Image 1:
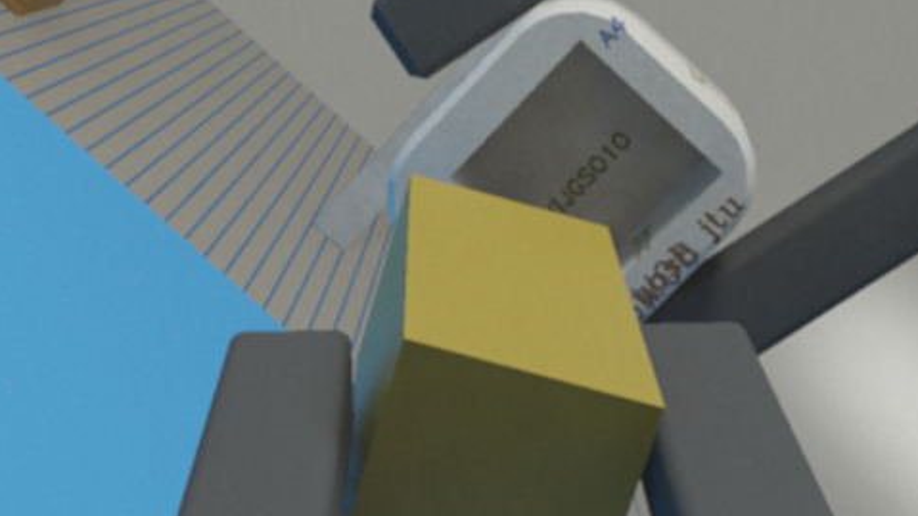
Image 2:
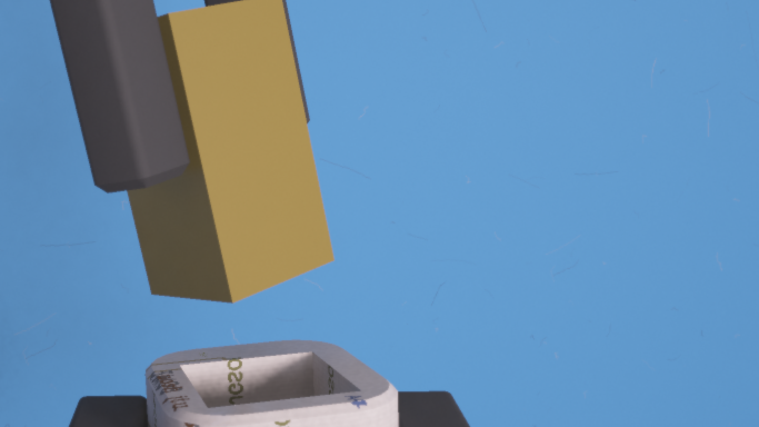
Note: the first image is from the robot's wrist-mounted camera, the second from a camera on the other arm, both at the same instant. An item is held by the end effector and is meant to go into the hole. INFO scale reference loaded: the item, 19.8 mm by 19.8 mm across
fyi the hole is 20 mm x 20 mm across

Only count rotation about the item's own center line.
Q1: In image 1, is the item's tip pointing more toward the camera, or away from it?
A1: away
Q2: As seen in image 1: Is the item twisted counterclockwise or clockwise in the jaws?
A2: clockwise
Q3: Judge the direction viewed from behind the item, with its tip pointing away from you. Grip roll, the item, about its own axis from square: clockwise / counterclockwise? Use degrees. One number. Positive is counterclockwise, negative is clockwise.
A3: -17
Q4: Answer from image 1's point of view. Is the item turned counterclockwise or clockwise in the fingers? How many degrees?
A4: clockwise, 17 degrees
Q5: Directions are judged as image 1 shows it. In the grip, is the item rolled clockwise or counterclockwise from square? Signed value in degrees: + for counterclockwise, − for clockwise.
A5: -17
